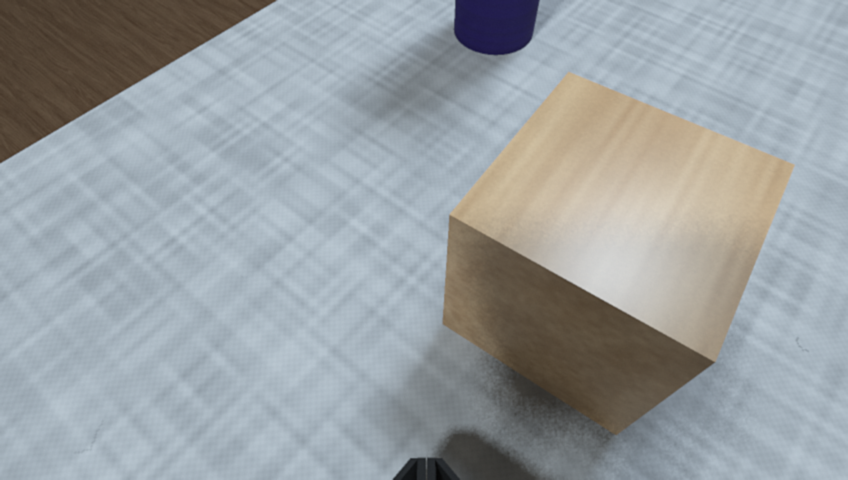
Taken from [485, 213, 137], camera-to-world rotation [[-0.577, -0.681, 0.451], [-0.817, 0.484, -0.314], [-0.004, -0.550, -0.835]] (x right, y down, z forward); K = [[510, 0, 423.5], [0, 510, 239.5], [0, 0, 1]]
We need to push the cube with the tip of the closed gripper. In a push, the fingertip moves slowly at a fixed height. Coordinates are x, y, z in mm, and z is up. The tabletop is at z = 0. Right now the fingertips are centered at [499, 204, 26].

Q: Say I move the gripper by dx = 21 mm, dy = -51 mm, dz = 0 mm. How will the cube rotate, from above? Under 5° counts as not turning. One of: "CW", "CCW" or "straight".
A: CW

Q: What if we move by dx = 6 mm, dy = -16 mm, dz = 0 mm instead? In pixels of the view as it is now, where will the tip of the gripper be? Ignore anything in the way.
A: [470, 407]

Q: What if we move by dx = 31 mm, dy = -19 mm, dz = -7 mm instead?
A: [415, 322]

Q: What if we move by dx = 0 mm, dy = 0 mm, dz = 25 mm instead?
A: [426, 452]
